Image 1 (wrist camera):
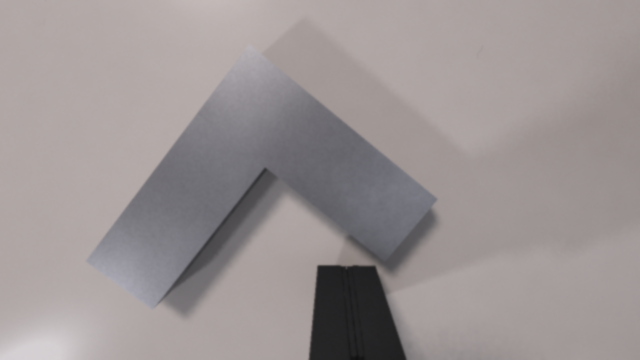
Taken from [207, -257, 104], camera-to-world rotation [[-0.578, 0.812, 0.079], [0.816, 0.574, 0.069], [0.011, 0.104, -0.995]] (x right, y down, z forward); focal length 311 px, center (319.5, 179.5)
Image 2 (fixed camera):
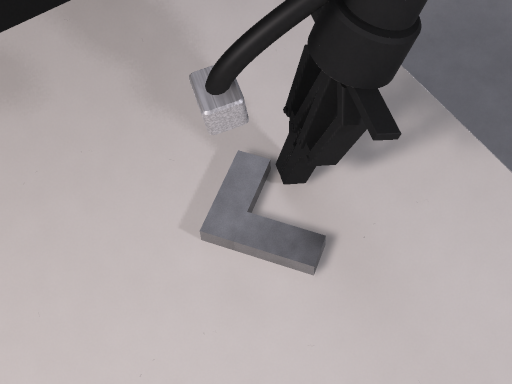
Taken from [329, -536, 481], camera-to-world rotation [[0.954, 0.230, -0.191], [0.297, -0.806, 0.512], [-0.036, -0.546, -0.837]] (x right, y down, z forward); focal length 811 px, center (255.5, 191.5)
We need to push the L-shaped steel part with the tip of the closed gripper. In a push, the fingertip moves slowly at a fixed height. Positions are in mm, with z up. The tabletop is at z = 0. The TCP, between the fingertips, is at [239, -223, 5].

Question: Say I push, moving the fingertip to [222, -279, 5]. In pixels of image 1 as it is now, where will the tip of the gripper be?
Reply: [234, 146]

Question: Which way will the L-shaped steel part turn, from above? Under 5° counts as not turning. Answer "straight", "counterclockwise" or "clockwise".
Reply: straight
